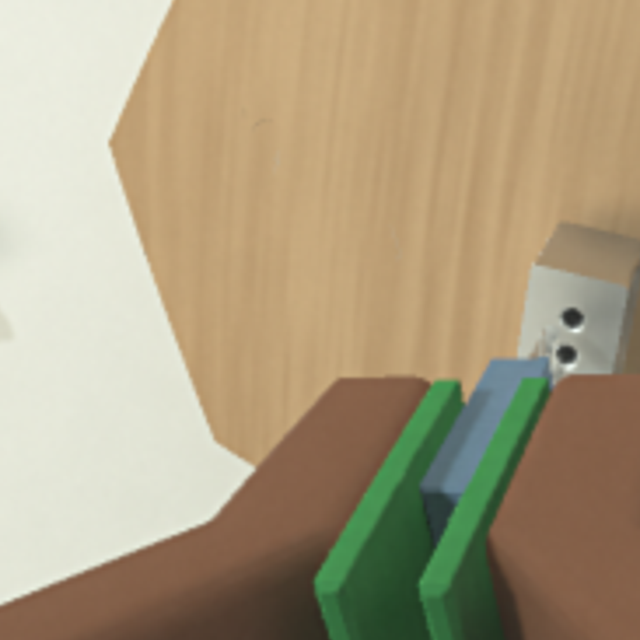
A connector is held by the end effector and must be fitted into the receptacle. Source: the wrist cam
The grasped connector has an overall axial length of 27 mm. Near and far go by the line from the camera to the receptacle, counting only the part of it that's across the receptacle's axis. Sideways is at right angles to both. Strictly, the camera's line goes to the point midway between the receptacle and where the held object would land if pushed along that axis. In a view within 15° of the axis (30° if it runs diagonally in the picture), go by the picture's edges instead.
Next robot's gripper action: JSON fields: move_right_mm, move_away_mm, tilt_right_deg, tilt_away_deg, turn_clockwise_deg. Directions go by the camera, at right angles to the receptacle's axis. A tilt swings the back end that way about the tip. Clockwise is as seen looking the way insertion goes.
{"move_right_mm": 0.1, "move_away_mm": -0.2, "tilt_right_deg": 0, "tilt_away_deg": 0, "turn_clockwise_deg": 16}
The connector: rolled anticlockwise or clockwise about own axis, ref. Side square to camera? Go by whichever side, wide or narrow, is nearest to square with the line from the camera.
anticlockwise
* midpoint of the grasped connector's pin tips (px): (557, 371)
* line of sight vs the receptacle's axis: 31 deg
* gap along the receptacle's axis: 2.4 mm
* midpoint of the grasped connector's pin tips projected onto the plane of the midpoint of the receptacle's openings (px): (563, 357)
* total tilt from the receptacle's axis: 0 deg
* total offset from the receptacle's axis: 0.2 mm
